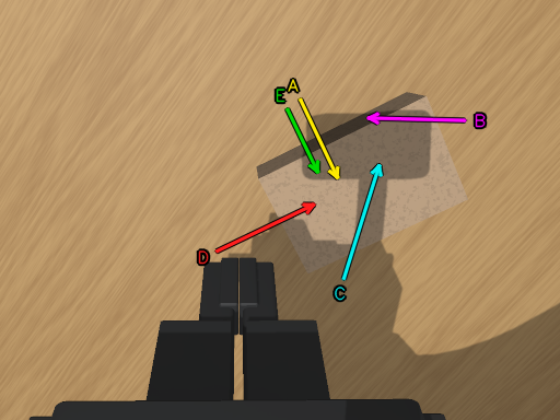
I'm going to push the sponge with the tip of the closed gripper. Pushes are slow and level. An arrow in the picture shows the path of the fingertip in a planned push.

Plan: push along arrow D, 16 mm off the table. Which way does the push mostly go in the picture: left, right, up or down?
right

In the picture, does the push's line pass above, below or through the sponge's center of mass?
Through it

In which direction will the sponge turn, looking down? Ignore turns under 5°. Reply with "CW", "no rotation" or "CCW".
no rotation
